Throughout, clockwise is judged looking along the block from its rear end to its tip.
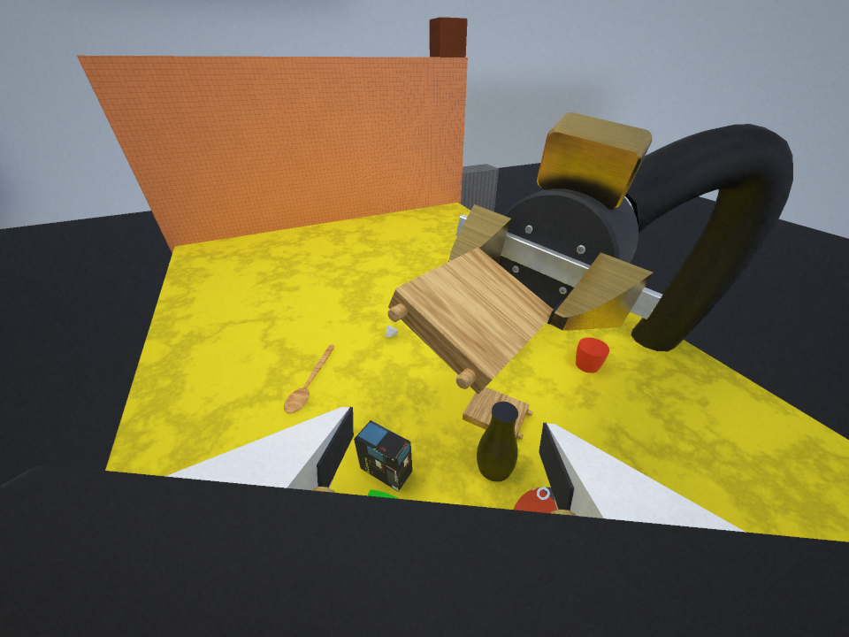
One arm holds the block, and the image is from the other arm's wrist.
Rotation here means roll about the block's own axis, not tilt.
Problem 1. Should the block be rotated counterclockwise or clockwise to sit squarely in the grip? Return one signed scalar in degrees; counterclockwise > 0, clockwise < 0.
-16.4

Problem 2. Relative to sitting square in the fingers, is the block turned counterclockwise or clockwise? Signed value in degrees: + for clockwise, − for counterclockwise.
-16.4
